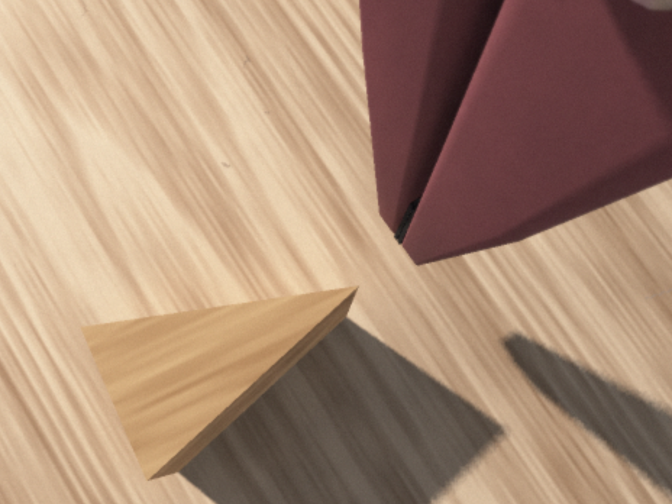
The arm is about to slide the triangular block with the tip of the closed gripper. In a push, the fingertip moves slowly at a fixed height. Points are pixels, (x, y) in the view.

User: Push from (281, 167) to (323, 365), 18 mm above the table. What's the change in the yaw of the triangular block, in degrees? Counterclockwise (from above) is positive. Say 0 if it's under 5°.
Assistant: -36
